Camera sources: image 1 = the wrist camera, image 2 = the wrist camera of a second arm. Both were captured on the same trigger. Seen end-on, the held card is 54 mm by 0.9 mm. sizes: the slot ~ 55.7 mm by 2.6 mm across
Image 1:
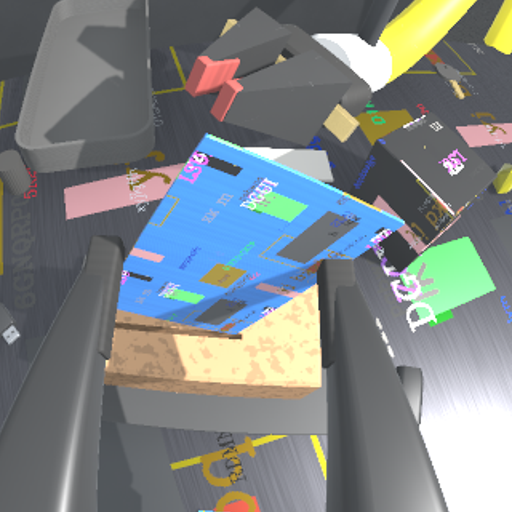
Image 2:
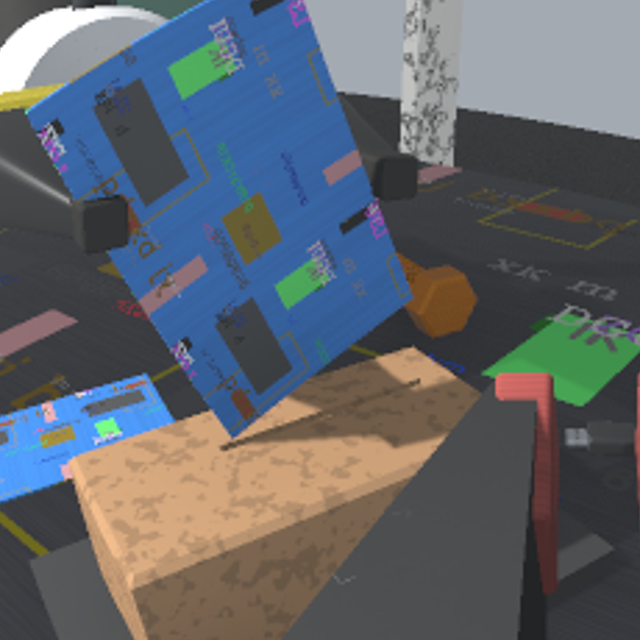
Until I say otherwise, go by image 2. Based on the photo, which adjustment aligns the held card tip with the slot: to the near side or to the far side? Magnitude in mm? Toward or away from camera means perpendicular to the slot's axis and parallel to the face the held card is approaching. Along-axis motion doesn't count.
0 mm
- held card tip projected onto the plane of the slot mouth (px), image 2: (327, 412)
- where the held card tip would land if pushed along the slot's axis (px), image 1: (172, 330)
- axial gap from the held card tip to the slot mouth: 13 mm
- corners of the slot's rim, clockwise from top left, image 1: (104, 320), (242, 333), (242, 339), (103, 326)
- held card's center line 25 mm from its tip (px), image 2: (281, 284)
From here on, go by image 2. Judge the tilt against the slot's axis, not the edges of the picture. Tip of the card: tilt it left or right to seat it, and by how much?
Left by 19°
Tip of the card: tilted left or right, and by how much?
Right by 19°
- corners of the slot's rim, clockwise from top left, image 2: (218, 446), (420, 378), (425, 382), (222, 452)
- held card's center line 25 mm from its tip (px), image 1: (198, 295)
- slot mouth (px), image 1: (172, 330)
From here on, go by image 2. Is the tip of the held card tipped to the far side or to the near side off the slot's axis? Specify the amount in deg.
far side, 15°
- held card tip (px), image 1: (170, 320)
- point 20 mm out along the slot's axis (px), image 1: (169, 314)
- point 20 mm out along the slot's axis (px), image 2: (322, 336)
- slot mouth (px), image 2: (326, 412)
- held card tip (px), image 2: (324, 365)
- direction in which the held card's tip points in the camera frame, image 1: [-0.49, 0.46, 0.74]
